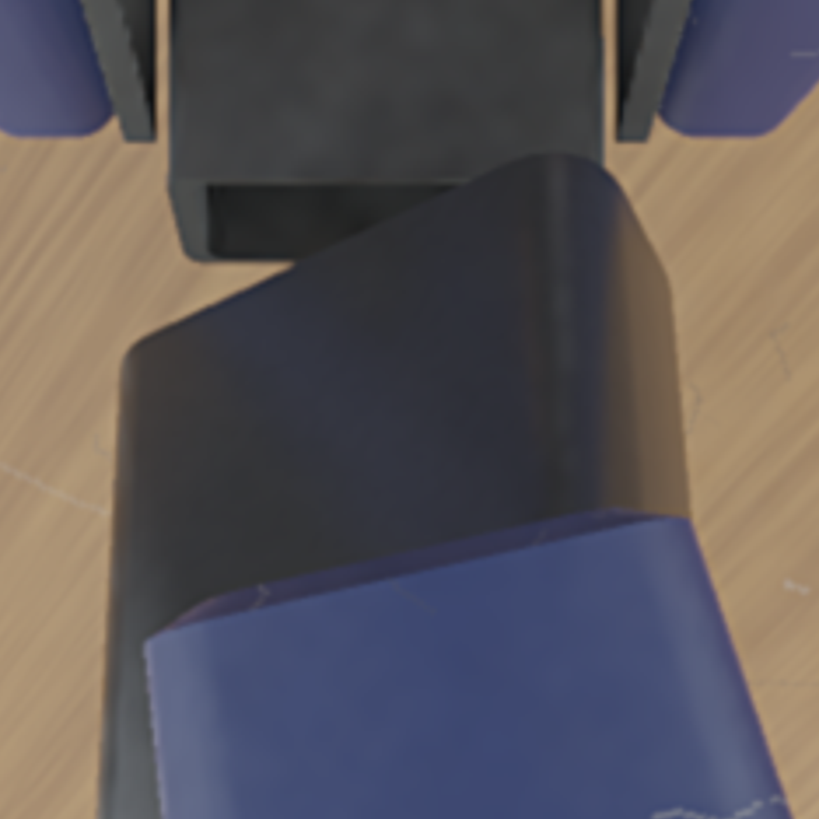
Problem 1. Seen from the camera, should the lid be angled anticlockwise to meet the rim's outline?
No
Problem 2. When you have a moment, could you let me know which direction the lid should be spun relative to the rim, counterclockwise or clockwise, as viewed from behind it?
Clockwise
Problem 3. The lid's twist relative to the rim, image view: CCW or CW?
CCW
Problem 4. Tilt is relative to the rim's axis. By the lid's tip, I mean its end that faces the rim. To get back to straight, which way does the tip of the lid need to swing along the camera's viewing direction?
Toward the camera
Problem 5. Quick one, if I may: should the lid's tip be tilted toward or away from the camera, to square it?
Toward
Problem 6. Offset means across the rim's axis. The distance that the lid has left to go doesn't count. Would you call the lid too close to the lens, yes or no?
Yes
